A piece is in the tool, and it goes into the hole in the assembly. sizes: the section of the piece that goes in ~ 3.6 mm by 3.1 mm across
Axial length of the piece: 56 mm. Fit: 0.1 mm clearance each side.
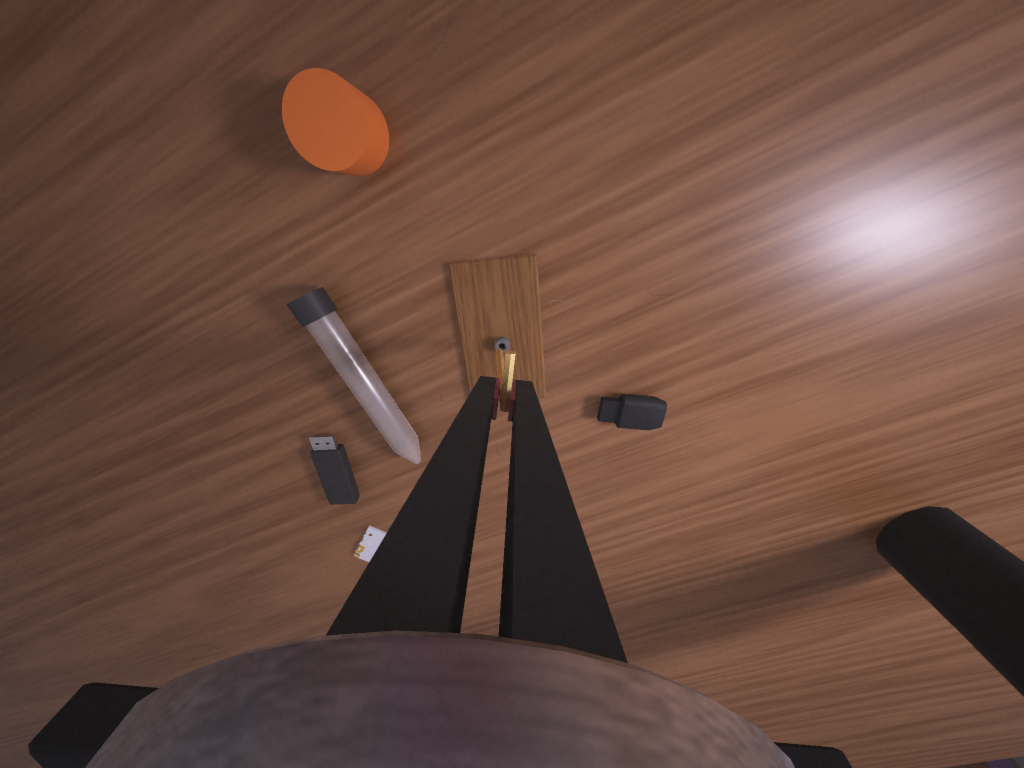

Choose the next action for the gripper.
Tilt the piece's tail end 5 deg to the left, pivoting on its leading end. Roll it 11 deg anticlockwise, as seen from its tail end. Shift the piece 0.9 mm to the right and 1.0 mm away from the viewer. Then slide it straight in.
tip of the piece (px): (499, 351)
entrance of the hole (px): (501, 346)
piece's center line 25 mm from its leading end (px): (501, 371)
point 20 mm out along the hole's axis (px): (499, 361)
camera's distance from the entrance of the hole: 18.7 cm
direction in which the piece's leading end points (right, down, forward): [-0.07, -0.41, 0.91]
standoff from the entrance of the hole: 10.1 mm
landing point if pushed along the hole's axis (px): (500, 344)
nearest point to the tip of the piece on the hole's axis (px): (500, 353)
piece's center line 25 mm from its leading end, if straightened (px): (495, 372)
